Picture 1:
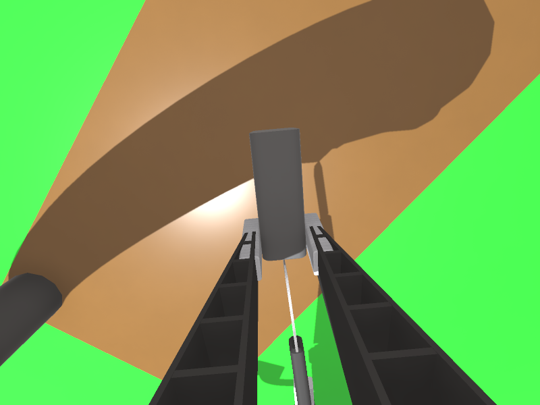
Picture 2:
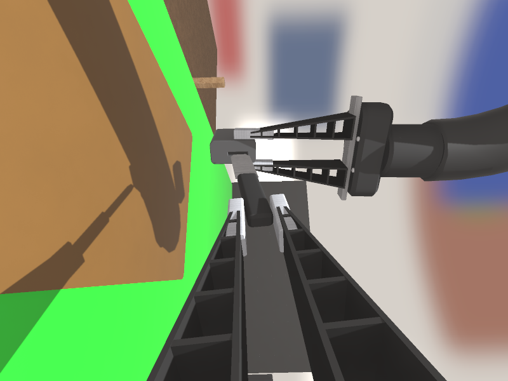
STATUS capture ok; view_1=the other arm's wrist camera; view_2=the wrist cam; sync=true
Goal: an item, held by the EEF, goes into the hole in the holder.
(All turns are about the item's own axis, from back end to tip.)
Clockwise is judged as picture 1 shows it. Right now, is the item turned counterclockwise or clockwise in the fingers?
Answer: counterclockwise
